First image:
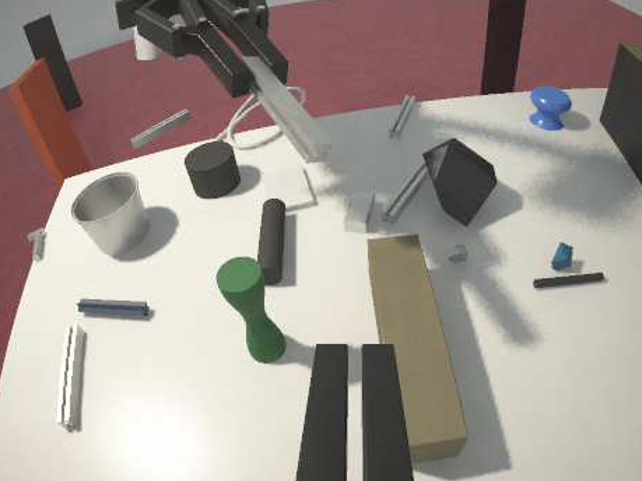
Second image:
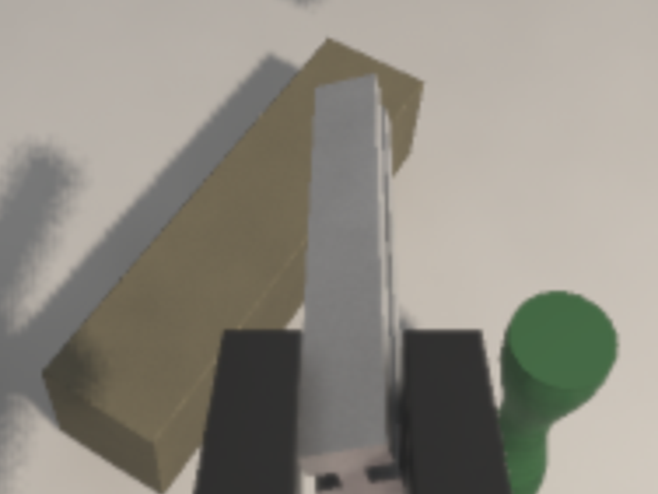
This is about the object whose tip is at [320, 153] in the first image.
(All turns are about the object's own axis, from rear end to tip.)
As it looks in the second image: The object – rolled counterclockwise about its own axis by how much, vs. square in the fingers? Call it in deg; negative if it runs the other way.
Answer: 15

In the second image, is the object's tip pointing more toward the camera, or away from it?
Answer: Away

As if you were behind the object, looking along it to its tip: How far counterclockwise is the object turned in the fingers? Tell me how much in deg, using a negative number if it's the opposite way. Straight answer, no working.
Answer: 15
